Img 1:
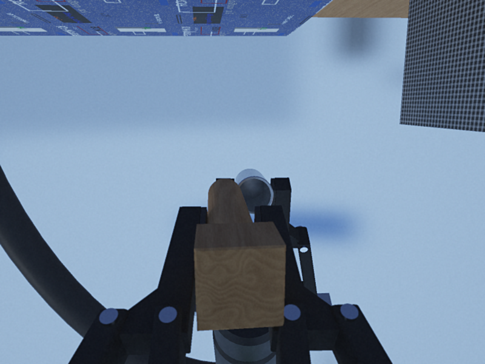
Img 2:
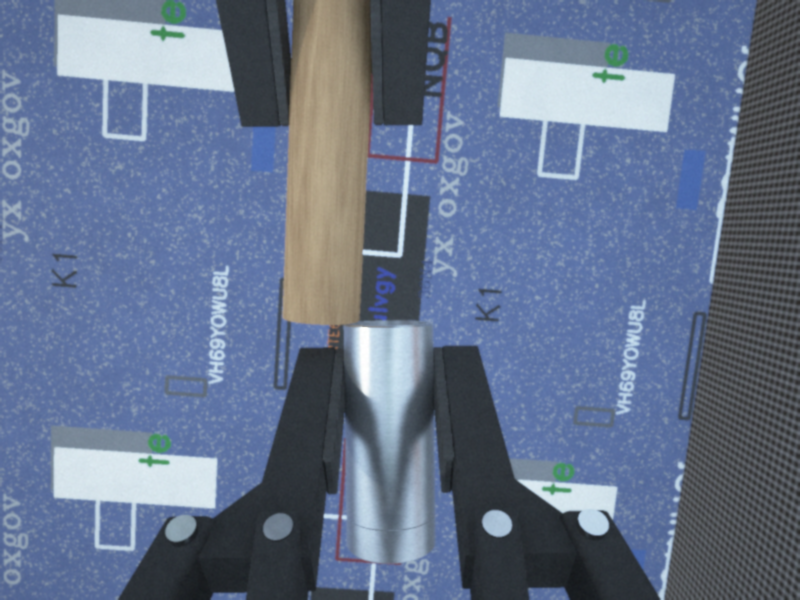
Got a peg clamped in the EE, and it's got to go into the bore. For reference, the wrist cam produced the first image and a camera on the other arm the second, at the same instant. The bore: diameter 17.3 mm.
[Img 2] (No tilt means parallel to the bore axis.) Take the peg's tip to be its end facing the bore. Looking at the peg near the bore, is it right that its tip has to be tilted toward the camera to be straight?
Yes

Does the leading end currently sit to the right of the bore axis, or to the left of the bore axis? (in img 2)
Left

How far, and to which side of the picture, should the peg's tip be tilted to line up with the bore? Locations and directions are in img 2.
4° to the right

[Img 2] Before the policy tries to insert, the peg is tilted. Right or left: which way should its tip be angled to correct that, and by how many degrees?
Right, 4 degrees

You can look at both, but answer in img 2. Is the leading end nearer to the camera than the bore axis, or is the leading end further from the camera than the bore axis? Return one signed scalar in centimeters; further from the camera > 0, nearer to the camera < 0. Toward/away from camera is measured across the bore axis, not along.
0.2

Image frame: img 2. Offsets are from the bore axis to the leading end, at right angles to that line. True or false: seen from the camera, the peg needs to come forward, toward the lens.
True
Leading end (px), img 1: (224, 194)
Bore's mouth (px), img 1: (254, 195)
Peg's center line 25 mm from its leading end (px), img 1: (227, 208)
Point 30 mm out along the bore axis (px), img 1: (258, 206)
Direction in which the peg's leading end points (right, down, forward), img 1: [-0.09, -0.21, 0.97]
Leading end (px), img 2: (321, 318)
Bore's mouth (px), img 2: (388, 322)
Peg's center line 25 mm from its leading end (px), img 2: (326, 205)
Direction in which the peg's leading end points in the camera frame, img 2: [-0.06, 0.99, 0.12]
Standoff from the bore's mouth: 0.1 cm
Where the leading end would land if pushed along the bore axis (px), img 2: (321, 323)
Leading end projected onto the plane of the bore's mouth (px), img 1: (224, 194)

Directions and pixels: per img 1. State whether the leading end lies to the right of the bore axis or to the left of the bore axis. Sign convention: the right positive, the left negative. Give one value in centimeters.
-1.5
